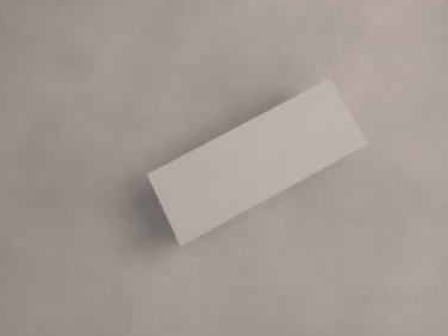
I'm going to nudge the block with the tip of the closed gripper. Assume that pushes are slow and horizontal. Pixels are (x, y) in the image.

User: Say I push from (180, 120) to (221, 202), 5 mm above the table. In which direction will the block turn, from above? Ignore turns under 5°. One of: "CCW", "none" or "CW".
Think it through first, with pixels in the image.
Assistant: In the image, it goes mostly down.
The center of mass is at (259, 162).
The push's line passes left of the center of mass.
Pushing down, left of the center of mass, turns it counterclockwise.
Answer: CCW
